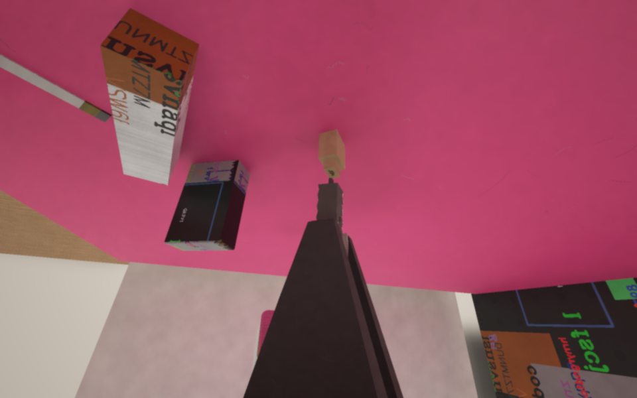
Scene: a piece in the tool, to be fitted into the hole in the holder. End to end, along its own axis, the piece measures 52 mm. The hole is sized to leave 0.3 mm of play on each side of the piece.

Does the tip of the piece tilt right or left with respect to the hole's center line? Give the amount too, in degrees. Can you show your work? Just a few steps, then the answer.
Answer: Tip at [331, 179]
10 mm back along its center line: [330, 199]
If it were straight, that would be at [331, 198]
The difference has a component of 0.5 px left
At about 2.19 px/mm, that's 0.5 / 2.19 = 0.2 mm
Its back end leans asin(0.2 / 10) = 1° that way, so its tip points right
Final answer: right, 1 degree
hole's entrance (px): [332, 173]
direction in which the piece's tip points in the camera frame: [0.05, -0.93, 0.36]
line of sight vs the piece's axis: 65 degrees
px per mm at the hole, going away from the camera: 1.2
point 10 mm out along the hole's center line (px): [331, 191]
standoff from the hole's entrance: 3.6 mm
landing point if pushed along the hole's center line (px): [331, 173]
